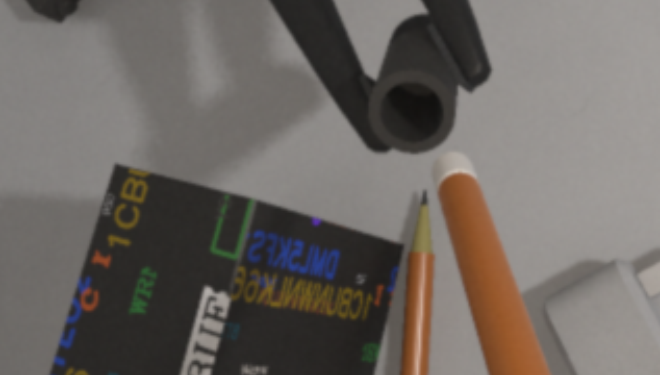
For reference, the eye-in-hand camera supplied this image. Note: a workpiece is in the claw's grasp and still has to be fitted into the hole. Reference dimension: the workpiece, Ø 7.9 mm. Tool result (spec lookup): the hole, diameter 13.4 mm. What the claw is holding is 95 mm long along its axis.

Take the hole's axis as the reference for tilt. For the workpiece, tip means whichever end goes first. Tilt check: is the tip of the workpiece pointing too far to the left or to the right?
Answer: left
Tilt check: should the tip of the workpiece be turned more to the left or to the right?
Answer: right
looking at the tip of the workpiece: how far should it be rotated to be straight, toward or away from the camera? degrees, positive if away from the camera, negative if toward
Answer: +2.2°
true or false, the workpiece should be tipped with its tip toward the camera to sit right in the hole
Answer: false
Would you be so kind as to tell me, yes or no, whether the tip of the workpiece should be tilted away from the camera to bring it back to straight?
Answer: Yes
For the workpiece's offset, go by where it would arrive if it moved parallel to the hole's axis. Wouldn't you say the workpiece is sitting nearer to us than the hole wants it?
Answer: No
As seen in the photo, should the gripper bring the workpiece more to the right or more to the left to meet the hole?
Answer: It should bring it more to the left.
